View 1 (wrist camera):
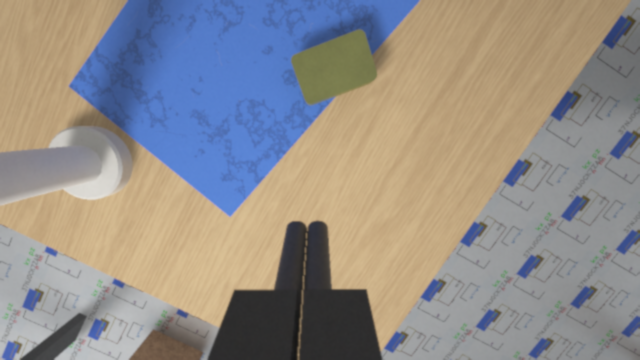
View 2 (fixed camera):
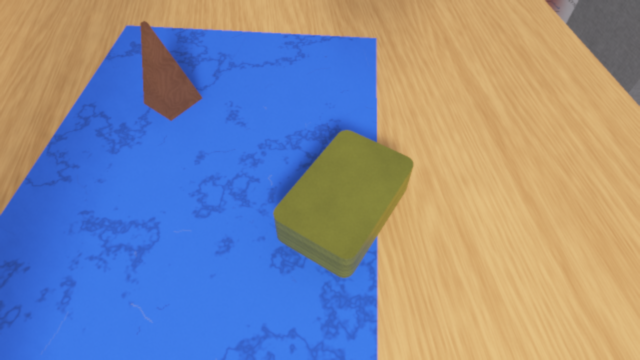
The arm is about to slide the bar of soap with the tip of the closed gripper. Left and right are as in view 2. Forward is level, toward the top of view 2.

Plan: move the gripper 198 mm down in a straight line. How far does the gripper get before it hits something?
All the way
